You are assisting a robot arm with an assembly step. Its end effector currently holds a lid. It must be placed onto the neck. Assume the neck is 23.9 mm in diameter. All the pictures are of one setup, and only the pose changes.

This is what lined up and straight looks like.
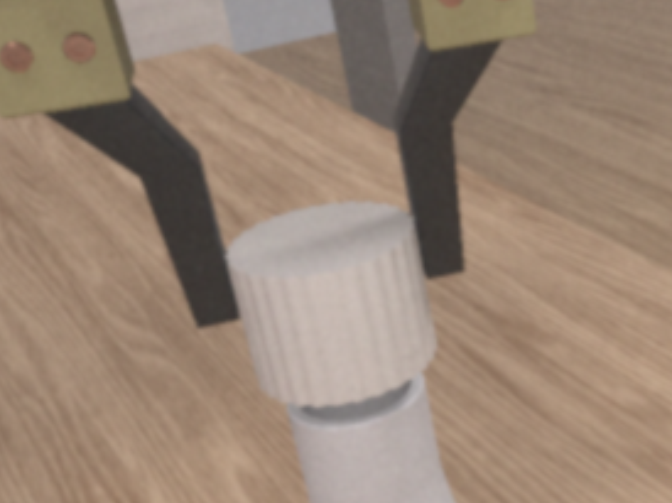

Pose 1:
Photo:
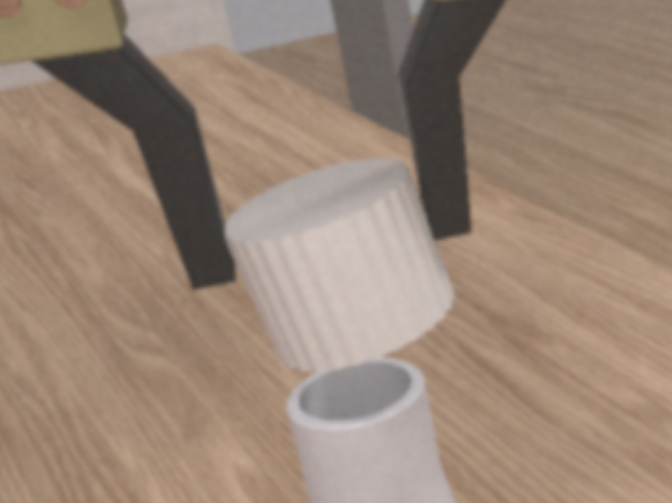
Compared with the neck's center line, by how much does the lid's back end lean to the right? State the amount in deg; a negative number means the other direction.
-9
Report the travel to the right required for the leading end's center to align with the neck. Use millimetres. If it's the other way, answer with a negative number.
-4.3
